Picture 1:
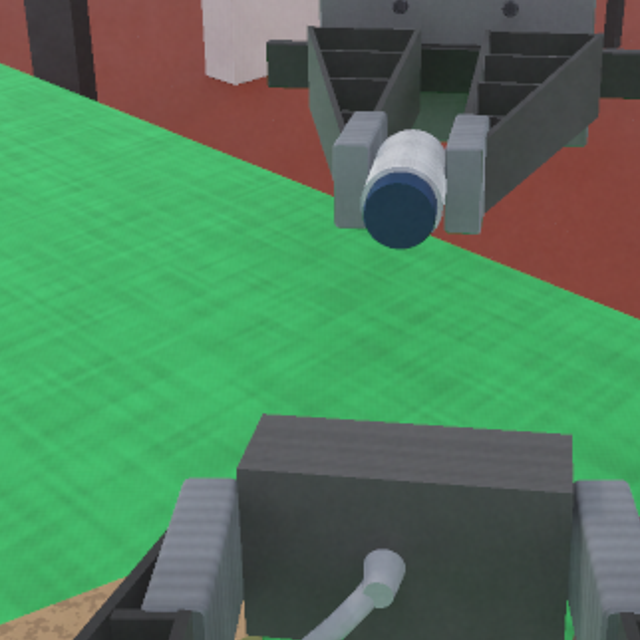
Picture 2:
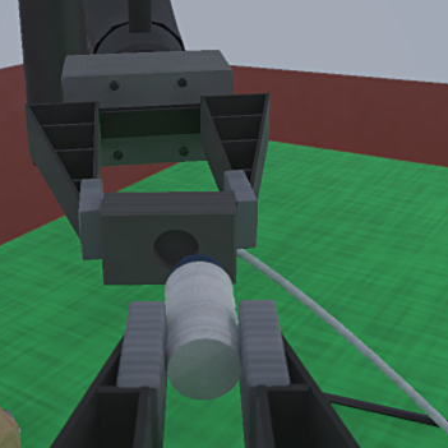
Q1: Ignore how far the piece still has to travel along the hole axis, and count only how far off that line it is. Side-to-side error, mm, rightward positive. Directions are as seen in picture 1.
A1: -13.6 mm
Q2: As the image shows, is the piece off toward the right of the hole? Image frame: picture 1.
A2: No
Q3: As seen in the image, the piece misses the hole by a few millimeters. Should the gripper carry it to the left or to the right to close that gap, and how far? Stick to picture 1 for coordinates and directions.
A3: To the right, 13.6 mm
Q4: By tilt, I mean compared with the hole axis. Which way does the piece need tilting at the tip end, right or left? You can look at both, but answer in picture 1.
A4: Left
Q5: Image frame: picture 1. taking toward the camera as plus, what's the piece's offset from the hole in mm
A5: +22.2 mm
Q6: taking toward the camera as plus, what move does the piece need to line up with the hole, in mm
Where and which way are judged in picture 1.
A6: -22.2 mm
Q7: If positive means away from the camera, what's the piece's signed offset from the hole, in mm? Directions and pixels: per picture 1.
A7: -22.2 mm
